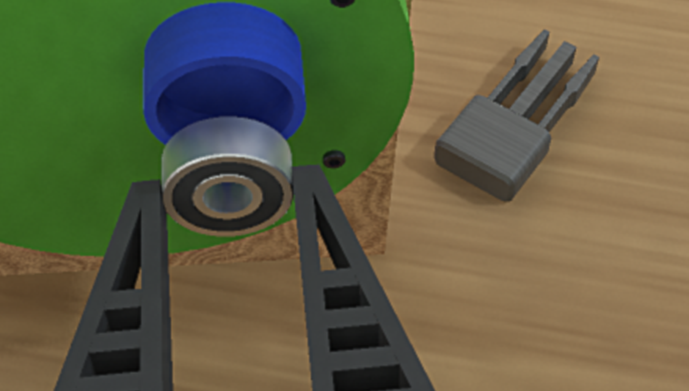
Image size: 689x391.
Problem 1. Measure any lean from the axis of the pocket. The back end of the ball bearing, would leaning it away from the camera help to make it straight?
Yes
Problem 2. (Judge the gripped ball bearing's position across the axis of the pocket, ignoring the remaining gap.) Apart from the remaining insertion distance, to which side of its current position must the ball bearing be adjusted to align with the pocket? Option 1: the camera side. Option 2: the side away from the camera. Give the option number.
1
